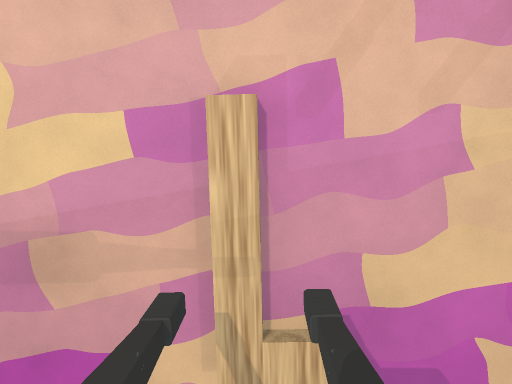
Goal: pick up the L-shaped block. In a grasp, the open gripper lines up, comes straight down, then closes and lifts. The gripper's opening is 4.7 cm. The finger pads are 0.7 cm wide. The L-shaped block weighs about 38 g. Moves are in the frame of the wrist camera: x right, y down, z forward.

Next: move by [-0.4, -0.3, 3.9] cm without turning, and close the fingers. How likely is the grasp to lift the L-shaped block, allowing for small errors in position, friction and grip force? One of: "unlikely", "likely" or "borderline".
borderline

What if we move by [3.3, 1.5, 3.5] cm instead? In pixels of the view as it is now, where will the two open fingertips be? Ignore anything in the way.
[265, 311] and [361, 309]

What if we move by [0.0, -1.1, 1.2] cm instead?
[190, 268] and [299, 266]

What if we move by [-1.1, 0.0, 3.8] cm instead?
[179, 280] and [272, 278]

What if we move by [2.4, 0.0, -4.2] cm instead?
[240, 348] and [406, 345]

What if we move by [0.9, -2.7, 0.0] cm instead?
[207, 235] and [325, 231]

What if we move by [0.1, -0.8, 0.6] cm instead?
[189, 280] and [302, 277]

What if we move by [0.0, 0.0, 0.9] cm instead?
[189, 296] and [300, 294]

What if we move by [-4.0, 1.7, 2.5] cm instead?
[109, 324] and [209, 322]
